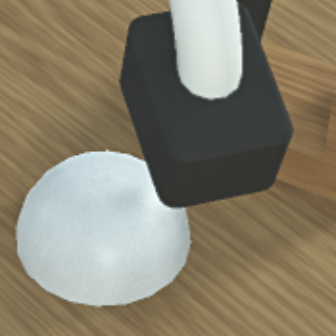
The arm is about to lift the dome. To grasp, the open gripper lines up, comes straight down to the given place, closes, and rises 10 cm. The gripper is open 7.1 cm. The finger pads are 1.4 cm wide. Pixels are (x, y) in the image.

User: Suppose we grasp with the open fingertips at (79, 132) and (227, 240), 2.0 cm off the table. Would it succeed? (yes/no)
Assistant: no
